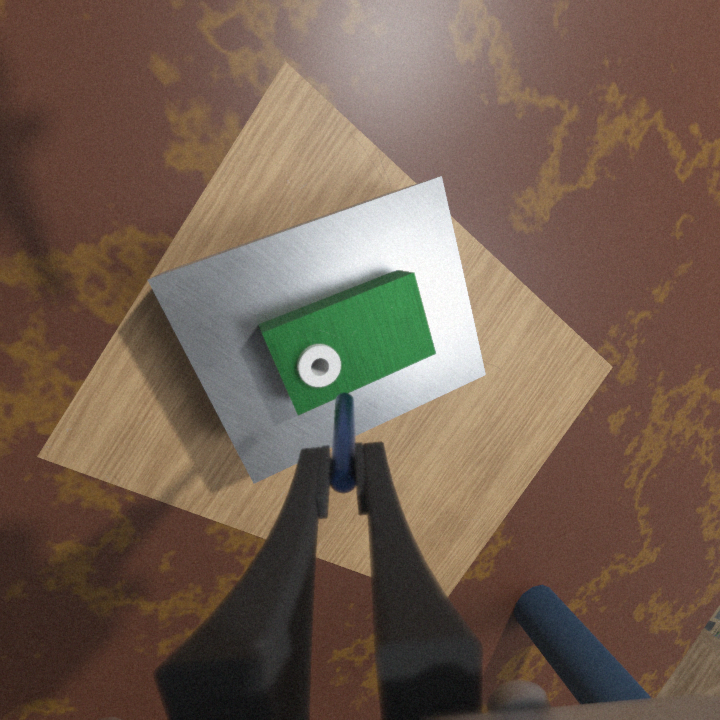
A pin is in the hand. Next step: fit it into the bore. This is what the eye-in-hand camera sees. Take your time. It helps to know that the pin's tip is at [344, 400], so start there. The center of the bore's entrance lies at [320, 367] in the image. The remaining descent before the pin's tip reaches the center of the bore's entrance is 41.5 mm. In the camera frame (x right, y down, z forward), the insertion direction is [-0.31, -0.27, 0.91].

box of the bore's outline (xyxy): [310, 358, 329, 375]
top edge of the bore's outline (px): [319, 358]
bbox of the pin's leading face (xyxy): [337, 393, 352, 407]
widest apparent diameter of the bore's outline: 19 px
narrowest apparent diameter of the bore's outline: 17 px
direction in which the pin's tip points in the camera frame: [-0.03, -0.30, 0.95]
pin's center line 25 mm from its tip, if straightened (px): [366, 429]
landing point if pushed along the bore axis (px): [320, 367]
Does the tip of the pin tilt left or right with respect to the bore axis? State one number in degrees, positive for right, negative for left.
+16
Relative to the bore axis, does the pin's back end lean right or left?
left
